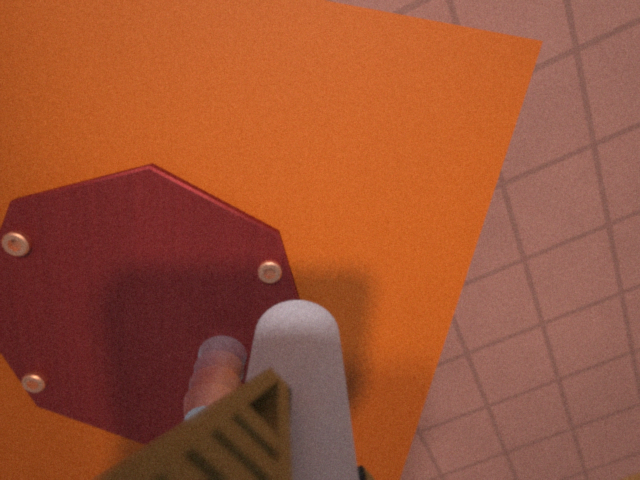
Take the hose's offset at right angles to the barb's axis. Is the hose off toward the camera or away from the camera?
toward the camera

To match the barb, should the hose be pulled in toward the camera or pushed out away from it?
Pushed out

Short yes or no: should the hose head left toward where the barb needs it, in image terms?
Yes

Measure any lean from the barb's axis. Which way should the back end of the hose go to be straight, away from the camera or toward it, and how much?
Away from the camera, 2 degrees.

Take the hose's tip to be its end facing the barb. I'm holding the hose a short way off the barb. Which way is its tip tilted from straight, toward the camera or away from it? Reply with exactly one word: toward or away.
away

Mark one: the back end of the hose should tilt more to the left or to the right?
right

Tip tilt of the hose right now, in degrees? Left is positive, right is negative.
-2°

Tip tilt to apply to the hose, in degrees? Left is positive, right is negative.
+2°
